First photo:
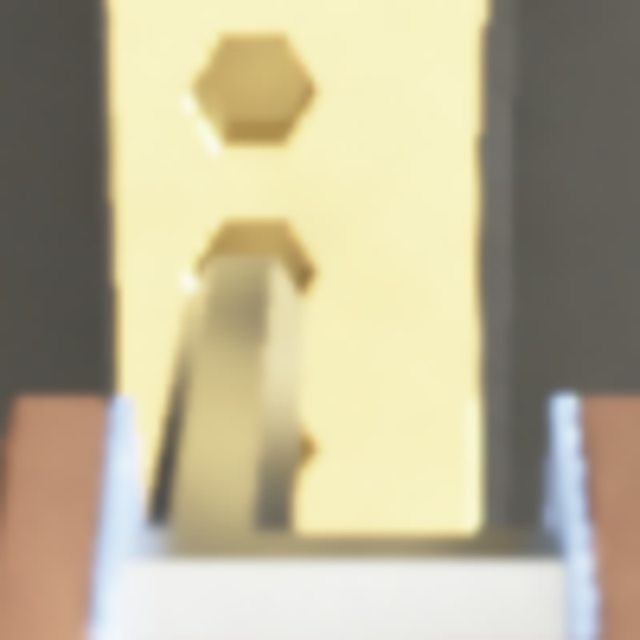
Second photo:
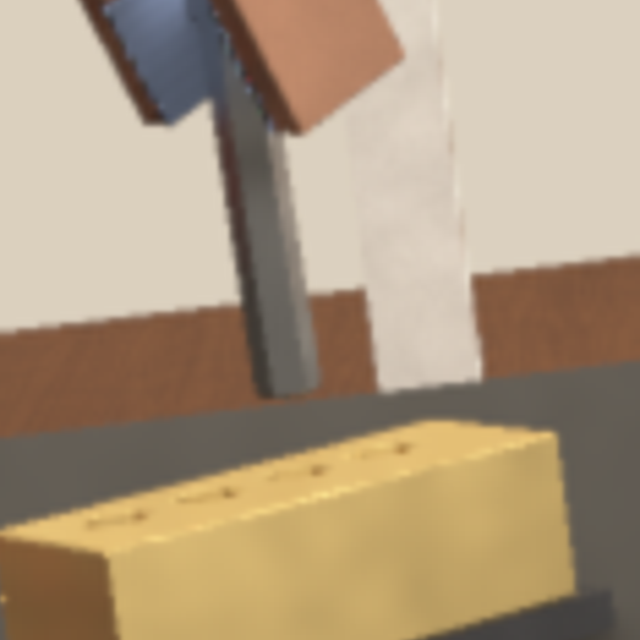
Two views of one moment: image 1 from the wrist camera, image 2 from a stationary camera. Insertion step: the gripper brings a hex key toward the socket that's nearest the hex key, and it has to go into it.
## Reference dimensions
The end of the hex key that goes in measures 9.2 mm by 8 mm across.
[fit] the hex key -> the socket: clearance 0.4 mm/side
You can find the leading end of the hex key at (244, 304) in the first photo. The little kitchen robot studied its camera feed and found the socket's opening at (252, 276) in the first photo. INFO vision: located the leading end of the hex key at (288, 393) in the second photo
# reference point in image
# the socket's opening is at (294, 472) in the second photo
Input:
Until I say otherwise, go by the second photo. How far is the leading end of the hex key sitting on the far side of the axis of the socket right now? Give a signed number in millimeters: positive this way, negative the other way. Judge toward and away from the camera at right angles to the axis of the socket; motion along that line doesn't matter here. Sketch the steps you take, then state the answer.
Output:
The second photo: leading end at (288, 393), socket at (294, 472)
The first photo: leading end at (244, 304), socket at (252, 276)
Let g be the gap along the axis, d the offset away from the second photo's camera, and s the offset to the right in the second photo
s ≈ 0.7 mm
In the second photo it looks 10.9 mm out along the axis: 0.98 g + 0.18 d = 10.9
In the first photo it looks -0.2 mm across the axis (right is positive): -0.93 d + 0.38 s = -0.2
Solving: g = 11.0 mm, d = 0.5 mm
Final answer: 0.5
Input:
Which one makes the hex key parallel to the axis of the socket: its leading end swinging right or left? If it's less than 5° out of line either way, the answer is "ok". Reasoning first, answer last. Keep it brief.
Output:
Leading end at (288, 393)
30 mm back along its center line: (255, 179)
If it were straight, that would be at (259, 177)
The difference has a component of 4.2 px left
At about 7.4 px/mm, that's 4.2 / 7.4 = 0.6 mm
Its tail end leans asin(0.6 / 30) = 1° that way, so its leading end points right
Final answer: ok
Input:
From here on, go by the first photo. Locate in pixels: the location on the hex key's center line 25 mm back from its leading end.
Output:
(230, 421)
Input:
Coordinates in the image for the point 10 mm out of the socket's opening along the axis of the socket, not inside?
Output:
(245, 311)
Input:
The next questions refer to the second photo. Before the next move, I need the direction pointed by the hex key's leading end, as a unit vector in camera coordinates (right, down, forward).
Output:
[0.12, 0.97, 0.21]
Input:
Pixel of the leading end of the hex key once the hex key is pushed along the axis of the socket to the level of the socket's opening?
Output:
(299, 470)
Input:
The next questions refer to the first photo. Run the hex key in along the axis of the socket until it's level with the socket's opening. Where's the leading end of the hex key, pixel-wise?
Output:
(252, 266)
